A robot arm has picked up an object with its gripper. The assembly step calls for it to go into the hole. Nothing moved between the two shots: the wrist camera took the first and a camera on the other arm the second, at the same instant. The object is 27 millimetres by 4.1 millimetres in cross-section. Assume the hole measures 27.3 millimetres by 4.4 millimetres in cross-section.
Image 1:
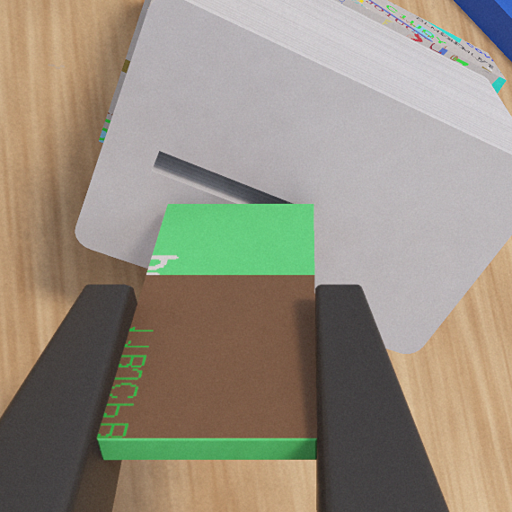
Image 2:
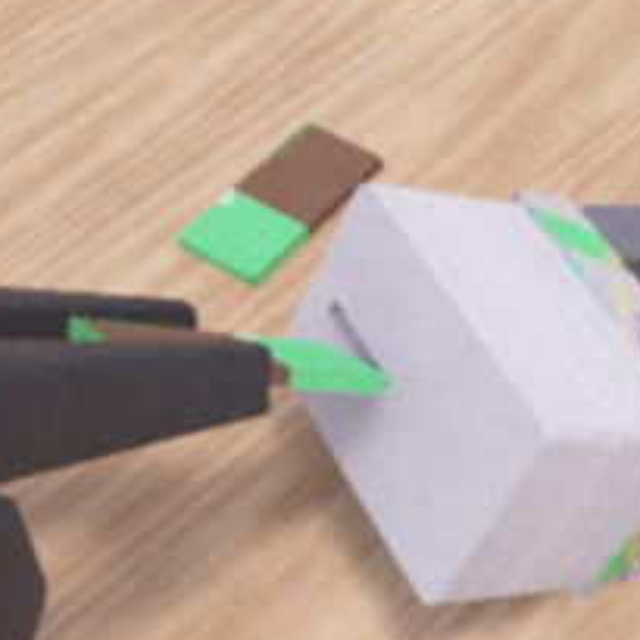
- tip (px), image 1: (241, 212)
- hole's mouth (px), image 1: (226, 188)
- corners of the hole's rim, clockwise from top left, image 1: (159, 150), (298, 205), (288, 223), (151, 170)
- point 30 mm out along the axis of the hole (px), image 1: (220, 289)
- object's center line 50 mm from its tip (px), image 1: (214, 407)
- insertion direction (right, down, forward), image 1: [-0.06, -0.65, 0.76]
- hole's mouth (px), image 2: (357, 347)
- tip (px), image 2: (353, 367)
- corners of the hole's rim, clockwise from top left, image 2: (334, 298), (389, 382), (381, 397), (326, 313)
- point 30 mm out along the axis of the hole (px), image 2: (235, 341)
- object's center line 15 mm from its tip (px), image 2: (292, 362)
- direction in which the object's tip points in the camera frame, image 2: [0.77, -0.02, 0.64]
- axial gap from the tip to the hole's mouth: 2.1 mm
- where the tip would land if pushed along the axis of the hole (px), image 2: (361, 368)
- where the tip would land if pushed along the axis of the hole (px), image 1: (241, 206)

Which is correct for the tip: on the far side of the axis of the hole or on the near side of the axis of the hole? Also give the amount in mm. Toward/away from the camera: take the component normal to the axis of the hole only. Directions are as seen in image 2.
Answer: near side, 1.5 mm

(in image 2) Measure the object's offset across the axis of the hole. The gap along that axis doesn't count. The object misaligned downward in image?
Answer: Yes

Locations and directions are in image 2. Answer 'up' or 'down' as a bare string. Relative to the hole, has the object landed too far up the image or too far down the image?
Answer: down

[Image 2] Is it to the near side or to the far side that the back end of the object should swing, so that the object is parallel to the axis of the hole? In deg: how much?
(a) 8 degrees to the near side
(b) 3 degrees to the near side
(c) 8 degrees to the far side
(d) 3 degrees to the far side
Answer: b

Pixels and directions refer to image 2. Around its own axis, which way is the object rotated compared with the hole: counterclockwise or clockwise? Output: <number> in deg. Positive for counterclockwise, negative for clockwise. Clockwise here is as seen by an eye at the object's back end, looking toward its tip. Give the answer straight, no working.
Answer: 26

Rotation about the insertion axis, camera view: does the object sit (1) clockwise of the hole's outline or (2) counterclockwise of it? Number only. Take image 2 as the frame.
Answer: 2

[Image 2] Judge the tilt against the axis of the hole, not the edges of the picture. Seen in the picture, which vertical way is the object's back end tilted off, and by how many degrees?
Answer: Up, 2°
